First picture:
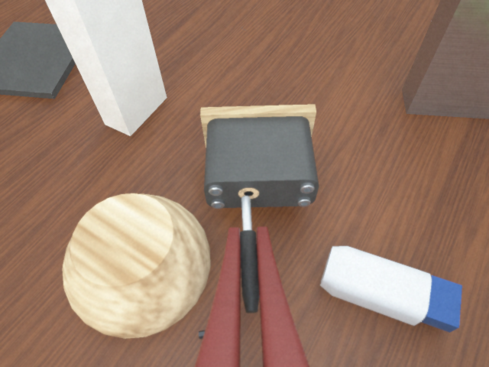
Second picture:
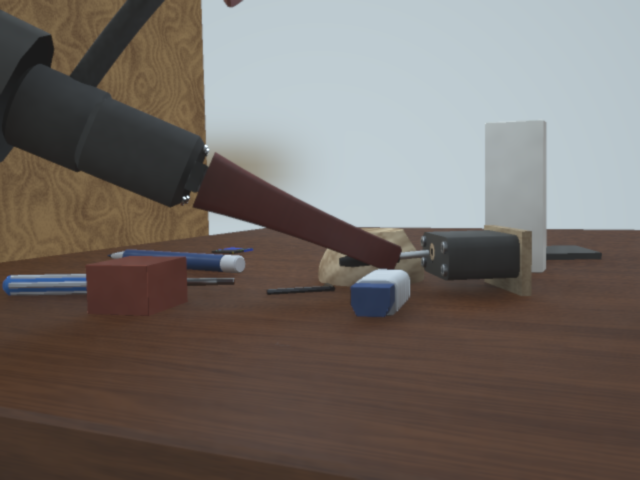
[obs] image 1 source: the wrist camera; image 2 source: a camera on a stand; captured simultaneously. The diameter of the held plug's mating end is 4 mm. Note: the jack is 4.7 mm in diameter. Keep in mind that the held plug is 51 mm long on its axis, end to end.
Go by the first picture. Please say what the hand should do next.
Swing the held plug's rear end 3° toward the camera, pivoting on its tip. Move the held plug 1.4 mm right and 1.0 mm toward the camera. Then guide it straight in.
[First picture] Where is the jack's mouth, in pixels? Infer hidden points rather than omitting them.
x=248, y=193
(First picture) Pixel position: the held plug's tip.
x=245, y=197
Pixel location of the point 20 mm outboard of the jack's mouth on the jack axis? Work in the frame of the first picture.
x=249, y=232
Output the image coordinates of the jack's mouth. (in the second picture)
x=432, y=251
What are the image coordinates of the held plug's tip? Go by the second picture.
x=429, y=253
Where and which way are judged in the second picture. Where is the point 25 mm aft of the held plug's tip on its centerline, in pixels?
x=386, y=257
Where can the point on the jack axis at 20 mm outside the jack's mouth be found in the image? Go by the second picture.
x=397, y=253
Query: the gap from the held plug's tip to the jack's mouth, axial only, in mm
1.2
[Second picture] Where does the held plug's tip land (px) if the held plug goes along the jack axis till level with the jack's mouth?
x=431, y=253
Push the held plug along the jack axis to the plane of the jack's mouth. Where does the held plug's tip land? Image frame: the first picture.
x=245, y=194
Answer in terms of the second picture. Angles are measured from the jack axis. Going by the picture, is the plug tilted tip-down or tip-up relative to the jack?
tip-up
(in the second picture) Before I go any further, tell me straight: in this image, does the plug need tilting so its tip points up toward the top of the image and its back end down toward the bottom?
No
